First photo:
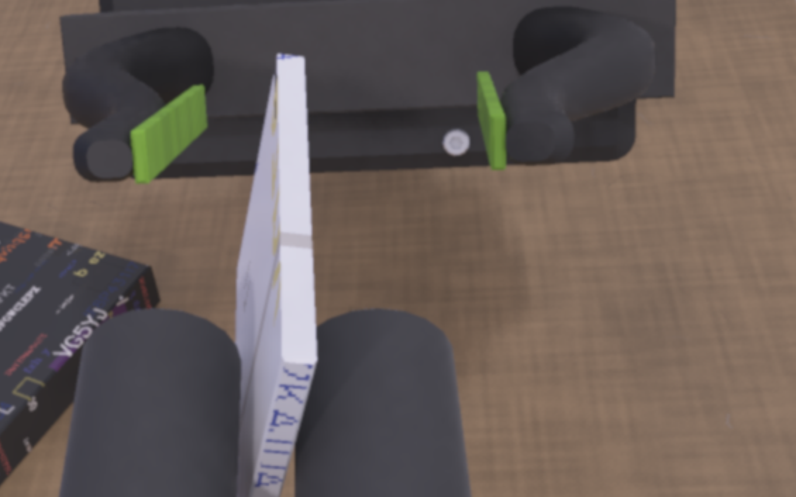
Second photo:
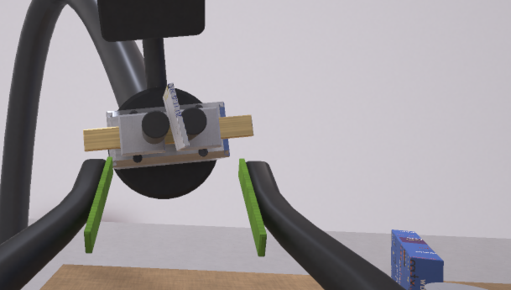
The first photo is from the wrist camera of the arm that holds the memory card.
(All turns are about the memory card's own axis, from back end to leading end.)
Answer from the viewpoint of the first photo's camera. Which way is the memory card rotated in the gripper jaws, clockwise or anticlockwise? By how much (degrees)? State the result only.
9° clockwise

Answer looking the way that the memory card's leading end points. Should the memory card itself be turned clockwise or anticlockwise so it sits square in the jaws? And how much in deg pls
9° anticlockwise

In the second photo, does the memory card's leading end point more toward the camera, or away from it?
toward
